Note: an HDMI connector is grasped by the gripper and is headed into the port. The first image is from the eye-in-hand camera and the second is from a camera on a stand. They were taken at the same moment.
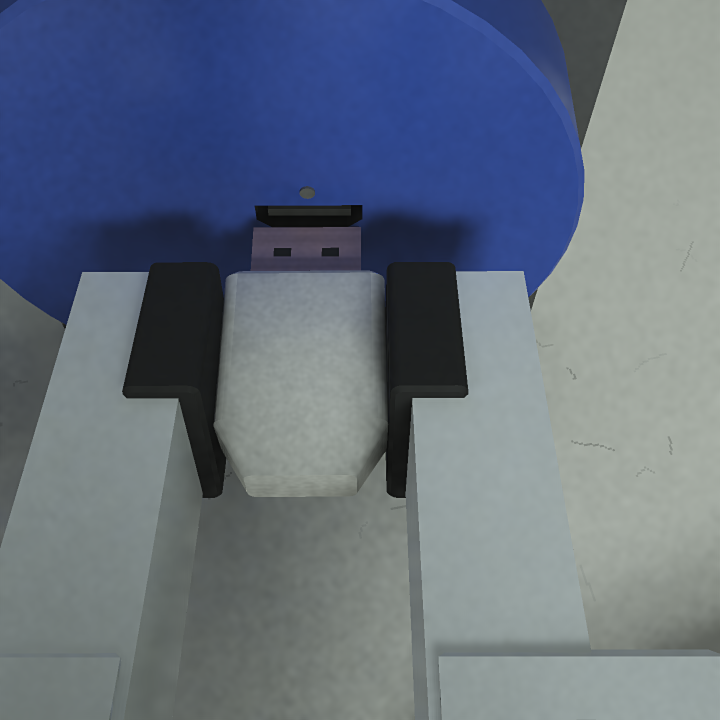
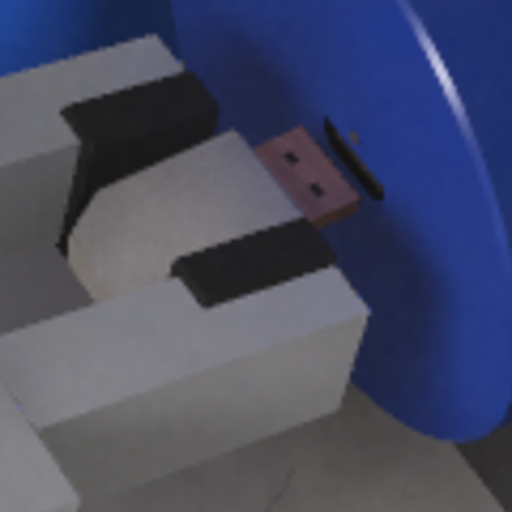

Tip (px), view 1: (308, 236)
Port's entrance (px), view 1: (309, 216)
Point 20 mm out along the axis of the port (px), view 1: (305, 344)
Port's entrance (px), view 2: (353, 162)
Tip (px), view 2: (331, 171)
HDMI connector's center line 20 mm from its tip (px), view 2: (198, 234)
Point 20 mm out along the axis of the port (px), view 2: (221, 223)
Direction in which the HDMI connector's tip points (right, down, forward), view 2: [0.83, -0.35, 0.44]
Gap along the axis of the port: 3.4 mm
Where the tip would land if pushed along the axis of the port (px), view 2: (352, 161)
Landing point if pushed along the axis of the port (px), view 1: (308, 216)
